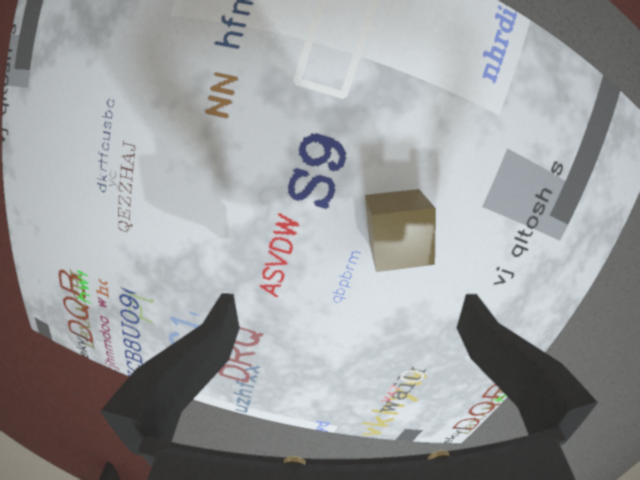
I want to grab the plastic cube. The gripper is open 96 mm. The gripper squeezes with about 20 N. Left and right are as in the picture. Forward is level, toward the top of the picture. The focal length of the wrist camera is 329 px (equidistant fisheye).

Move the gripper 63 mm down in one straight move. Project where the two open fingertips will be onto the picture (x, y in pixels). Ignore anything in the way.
[262, 246] and [425, 247]

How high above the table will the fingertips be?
-10 mm

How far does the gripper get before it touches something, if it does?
About 54 mm

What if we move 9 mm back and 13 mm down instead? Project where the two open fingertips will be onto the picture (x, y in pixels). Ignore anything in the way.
[245, 310] and [448, 310]

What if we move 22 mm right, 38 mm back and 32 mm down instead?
[298, 332] and [463, 328]
